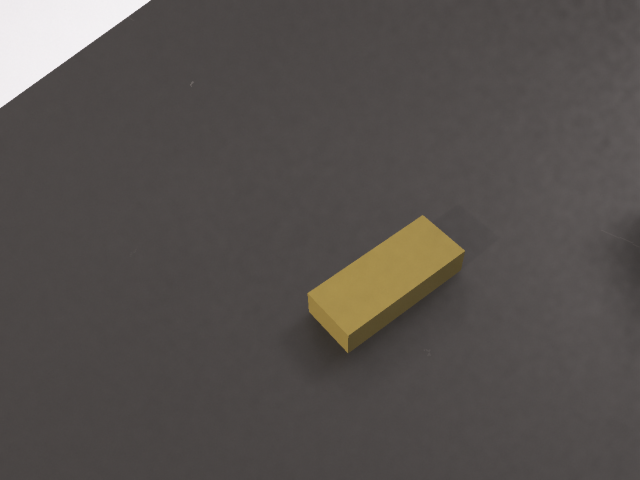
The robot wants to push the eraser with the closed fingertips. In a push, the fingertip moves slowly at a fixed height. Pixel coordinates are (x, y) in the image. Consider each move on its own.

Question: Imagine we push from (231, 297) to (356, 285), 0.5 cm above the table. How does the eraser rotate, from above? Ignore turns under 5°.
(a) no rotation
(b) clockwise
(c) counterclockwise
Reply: c

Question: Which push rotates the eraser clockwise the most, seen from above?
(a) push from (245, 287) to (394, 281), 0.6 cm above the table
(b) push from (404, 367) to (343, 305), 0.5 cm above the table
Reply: (b)

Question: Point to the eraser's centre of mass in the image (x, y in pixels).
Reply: (387, 281)

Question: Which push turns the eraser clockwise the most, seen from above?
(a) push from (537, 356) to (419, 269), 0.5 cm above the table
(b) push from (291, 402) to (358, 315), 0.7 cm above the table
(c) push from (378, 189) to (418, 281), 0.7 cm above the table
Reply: (c)

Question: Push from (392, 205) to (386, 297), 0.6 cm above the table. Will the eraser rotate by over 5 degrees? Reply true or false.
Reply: true

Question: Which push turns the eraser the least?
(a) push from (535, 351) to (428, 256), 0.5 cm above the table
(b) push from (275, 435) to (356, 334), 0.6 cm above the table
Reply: (b)
